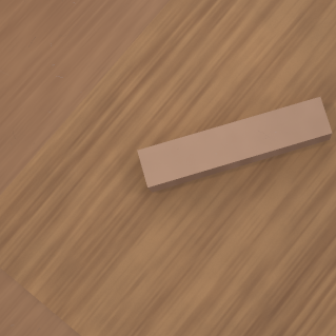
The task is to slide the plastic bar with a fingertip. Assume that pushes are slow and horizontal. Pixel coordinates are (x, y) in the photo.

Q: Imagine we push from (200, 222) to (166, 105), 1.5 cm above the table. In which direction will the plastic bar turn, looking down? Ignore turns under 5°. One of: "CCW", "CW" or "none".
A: CW

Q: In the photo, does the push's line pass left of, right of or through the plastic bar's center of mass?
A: Left of it

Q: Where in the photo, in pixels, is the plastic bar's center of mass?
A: (235, 144)

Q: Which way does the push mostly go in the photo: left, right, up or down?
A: up
